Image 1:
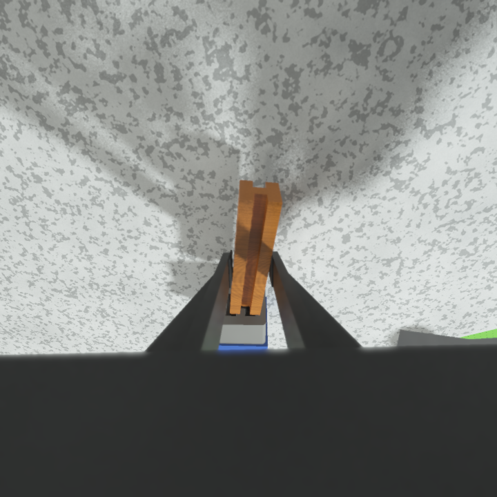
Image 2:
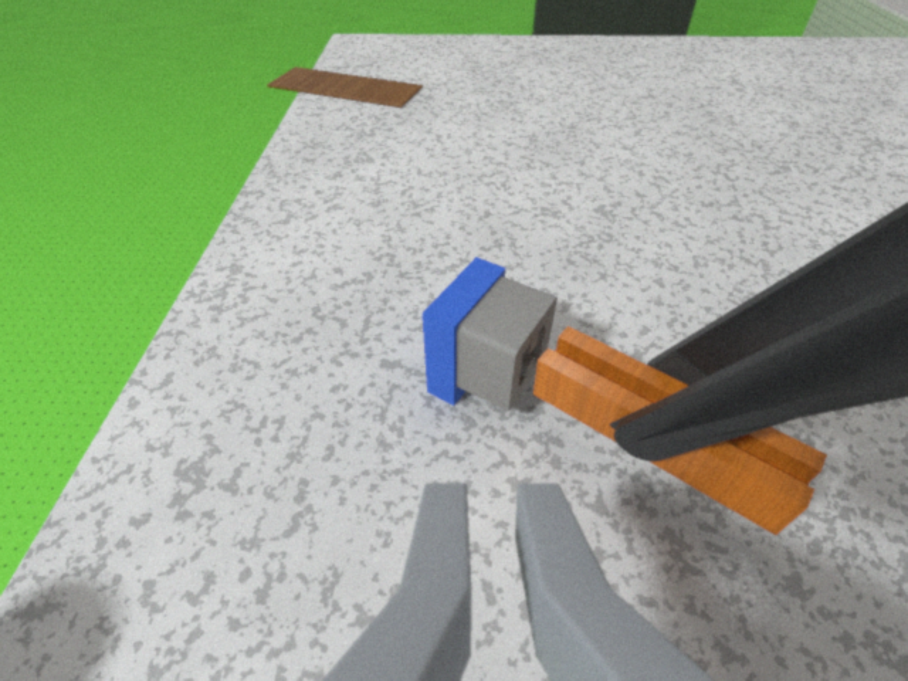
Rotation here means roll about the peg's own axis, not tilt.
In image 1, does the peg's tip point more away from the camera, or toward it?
away
